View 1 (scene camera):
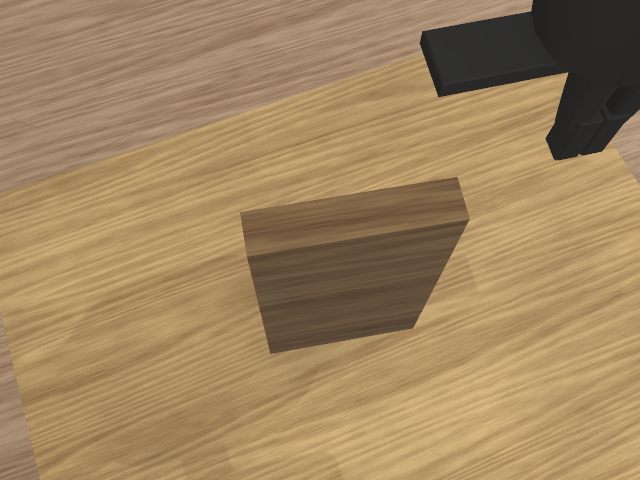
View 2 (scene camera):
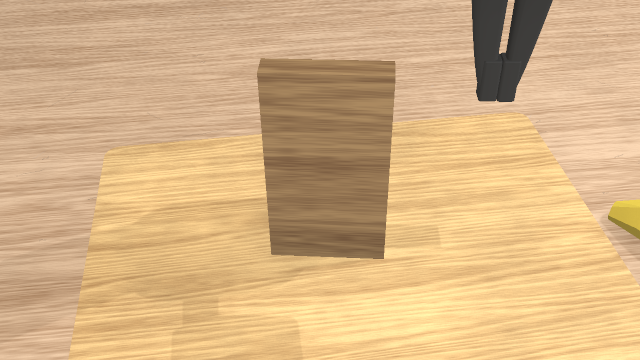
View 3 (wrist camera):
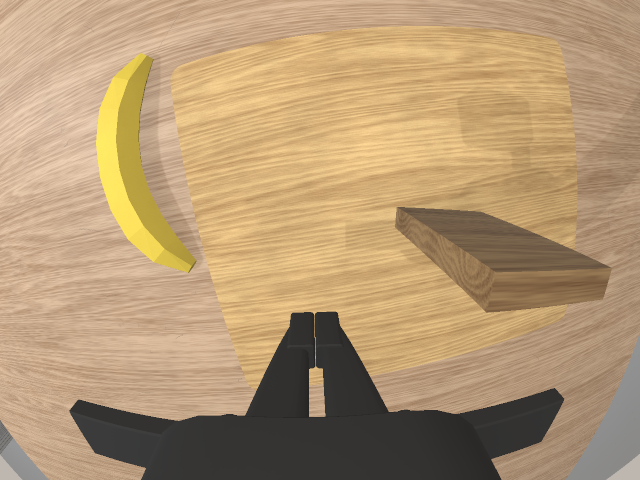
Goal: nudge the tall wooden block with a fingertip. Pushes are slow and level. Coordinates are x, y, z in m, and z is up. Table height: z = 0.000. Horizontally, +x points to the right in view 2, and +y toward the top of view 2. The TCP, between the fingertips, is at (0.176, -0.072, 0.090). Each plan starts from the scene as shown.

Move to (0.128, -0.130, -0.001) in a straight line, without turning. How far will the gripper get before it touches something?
About 0.040 m

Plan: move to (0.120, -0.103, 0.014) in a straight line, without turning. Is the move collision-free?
No

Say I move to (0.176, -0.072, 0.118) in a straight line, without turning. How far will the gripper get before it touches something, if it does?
All the way

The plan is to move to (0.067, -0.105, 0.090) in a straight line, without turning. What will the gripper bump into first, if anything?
The tall wooden block
